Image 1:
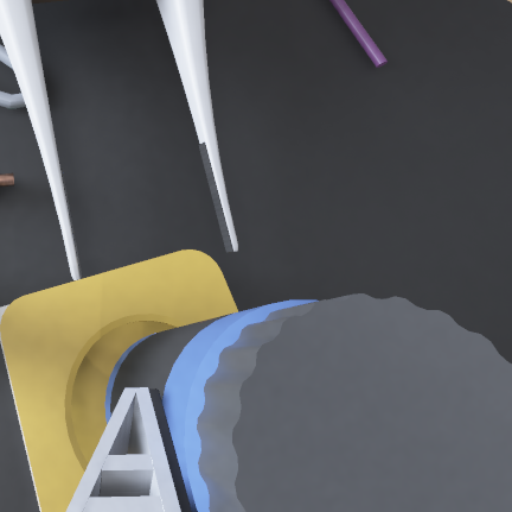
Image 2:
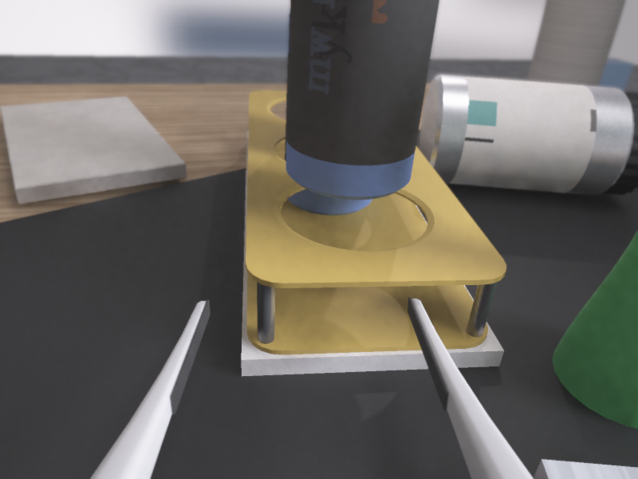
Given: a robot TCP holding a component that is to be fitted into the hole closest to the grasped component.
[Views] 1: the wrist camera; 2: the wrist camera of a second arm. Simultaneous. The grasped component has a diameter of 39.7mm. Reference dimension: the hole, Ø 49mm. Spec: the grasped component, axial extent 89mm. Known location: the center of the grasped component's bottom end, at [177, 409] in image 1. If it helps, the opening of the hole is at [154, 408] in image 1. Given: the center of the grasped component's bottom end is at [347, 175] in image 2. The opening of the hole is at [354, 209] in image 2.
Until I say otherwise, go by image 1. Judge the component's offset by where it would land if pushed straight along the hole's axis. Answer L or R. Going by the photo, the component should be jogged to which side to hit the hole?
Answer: L
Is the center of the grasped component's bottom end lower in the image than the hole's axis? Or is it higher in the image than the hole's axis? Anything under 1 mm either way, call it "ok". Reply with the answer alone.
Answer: ok
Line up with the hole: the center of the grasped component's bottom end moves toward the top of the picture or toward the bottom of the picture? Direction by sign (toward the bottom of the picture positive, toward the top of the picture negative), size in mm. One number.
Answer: +0.6
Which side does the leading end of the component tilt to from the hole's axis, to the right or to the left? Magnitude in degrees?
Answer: 0°
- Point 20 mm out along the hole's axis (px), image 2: [360, 153]
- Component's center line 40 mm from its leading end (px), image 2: [360, 43]
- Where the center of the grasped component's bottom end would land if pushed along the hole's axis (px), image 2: [344, 209]
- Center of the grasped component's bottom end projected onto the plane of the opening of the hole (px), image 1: [165, 406]
